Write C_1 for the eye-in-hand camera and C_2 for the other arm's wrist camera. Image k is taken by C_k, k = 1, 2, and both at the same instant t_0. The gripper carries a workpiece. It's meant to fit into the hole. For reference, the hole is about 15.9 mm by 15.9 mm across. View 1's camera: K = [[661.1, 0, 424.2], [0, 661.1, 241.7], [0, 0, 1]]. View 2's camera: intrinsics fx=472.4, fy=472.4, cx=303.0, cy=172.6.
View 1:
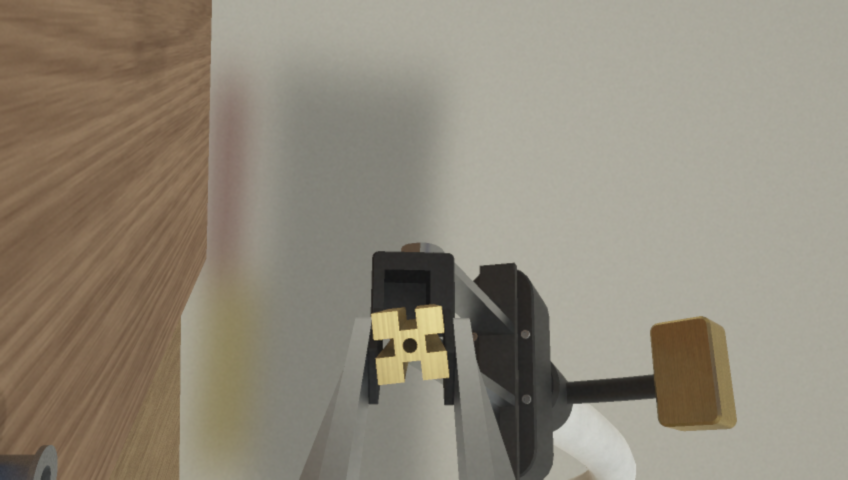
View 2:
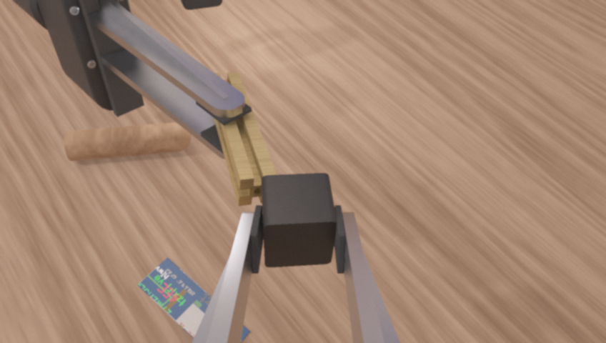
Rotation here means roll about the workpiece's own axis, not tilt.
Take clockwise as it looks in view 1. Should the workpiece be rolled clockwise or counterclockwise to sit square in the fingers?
Clockwise

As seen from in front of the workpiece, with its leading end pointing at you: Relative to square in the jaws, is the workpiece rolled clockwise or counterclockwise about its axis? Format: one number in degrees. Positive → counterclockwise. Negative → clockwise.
-6.9

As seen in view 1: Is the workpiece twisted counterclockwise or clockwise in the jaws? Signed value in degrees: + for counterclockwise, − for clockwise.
6.9

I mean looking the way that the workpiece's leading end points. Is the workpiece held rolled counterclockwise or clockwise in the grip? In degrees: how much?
Counterclockwise, 6.9 deg
